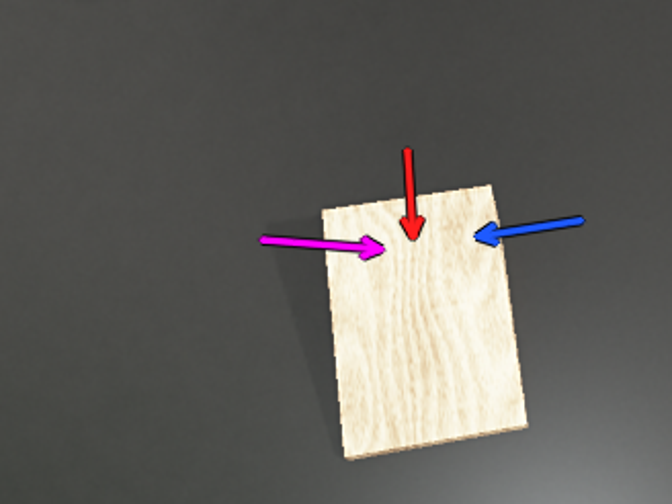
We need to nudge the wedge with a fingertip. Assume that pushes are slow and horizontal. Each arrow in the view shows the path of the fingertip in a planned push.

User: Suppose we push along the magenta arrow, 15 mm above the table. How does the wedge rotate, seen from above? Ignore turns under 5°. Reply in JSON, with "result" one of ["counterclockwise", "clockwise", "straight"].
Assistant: {"result": "clockwise"}
